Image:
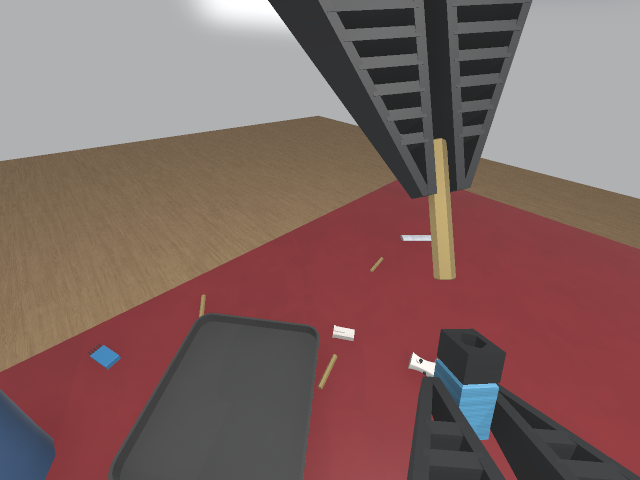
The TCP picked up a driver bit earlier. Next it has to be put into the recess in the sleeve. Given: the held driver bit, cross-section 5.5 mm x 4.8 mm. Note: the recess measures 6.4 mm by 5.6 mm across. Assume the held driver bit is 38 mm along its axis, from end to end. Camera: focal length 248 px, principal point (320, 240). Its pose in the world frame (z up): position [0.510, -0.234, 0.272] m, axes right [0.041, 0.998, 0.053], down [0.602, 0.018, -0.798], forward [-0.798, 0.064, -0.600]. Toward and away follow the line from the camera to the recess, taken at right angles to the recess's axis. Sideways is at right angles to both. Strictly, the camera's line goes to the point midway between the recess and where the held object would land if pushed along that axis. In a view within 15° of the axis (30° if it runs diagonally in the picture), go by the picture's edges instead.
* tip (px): (444, 278)
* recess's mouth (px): (471, 340)
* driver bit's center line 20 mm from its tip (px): (439, 207)
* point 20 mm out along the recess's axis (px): (485, 259)
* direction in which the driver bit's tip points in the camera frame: [0.06, 1.00, -0.01]
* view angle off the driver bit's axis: 81°
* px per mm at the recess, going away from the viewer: 1.9
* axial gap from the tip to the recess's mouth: 11 mm
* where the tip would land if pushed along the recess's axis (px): (439, 315)
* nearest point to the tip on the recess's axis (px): (479, 296)

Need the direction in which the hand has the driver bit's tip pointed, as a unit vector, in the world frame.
[0.61, 0.08, -0.79]

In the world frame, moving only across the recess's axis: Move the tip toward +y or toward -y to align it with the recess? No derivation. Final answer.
+y

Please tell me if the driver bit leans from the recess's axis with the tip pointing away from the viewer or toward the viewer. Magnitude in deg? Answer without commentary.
6° toward

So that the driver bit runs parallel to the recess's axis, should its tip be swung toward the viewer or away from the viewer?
away

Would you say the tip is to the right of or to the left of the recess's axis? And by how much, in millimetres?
8 mm left

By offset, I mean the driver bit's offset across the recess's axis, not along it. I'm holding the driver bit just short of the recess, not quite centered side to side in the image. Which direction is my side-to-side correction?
Rightward.

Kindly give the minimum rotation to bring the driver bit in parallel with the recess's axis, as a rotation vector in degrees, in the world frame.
[-5, 11, -3]

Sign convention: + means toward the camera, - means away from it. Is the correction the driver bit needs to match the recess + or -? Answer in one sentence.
The correction is +.

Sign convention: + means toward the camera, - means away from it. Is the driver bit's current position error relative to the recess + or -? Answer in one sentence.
The error is -.

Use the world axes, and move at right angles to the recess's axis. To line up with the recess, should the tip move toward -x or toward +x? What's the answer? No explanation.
+x

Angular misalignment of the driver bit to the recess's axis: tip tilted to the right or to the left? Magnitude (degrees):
11° right

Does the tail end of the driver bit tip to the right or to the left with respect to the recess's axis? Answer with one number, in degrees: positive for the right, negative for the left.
-11
